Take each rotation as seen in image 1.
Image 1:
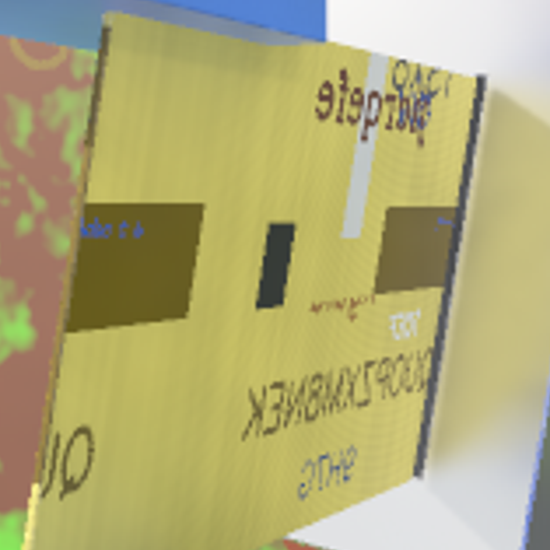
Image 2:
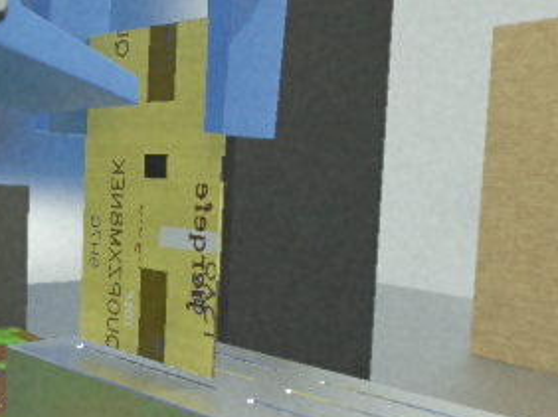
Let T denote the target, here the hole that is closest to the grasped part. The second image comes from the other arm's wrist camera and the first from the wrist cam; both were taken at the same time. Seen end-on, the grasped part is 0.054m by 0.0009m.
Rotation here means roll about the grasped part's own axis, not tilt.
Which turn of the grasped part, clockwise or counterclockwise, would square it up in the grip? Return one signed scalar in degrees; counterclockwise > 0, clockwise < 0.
10
